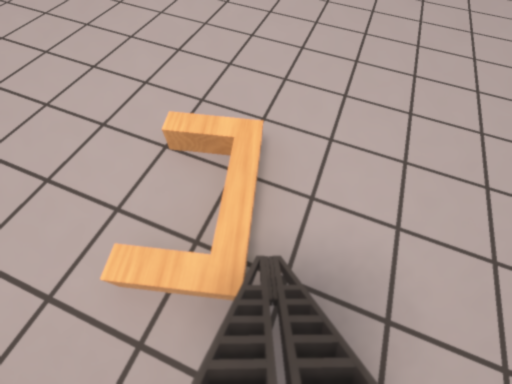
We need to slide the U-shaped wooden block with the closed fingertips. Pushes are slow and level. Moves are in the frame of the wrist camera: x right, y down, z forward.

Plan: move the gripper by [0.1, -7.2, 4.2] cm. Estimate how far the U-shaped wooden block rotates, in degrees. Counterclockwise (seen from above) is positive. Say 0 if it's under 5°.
0
